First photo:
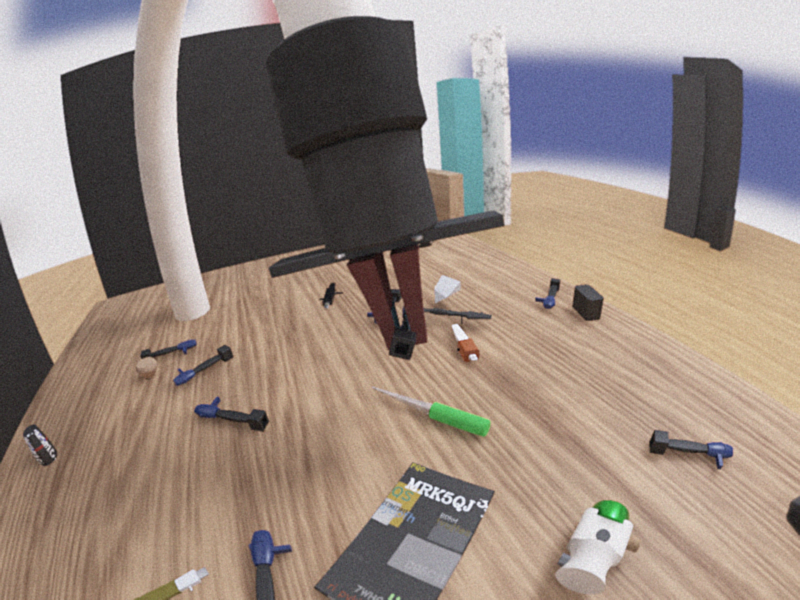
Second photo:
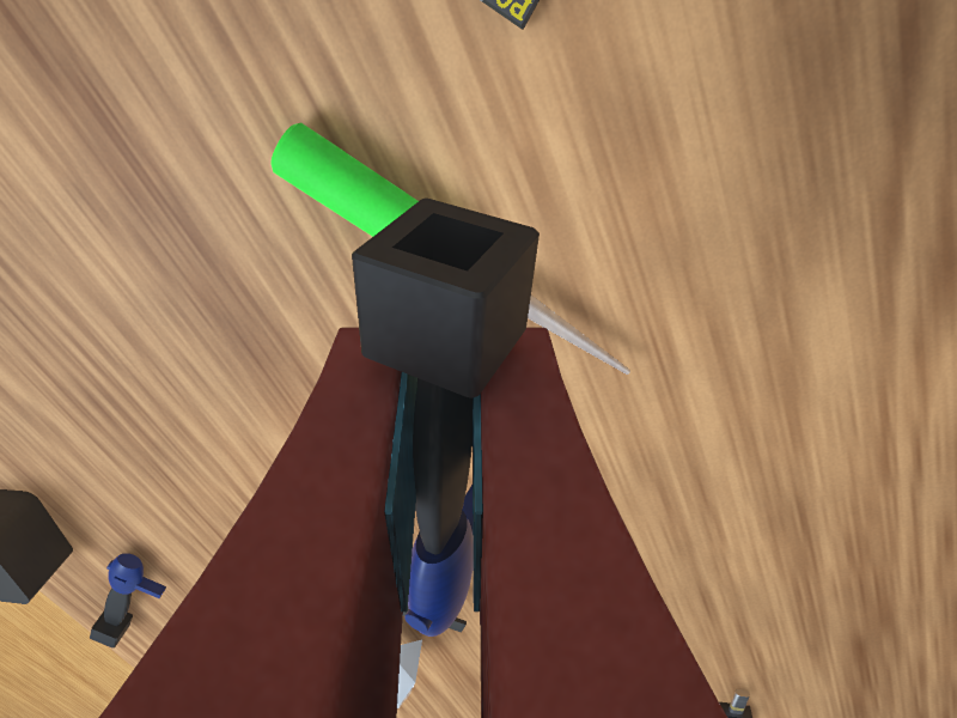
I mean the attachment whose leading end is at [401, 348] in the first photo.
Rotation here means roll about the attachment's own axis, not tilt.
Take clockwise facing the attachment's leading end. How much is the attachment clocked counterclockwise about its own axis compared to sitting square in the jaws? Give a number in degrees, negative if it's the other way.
-26.8
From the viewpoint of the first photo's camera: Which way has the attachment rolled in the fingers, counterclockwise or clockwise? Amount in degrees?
26.8° clockwise
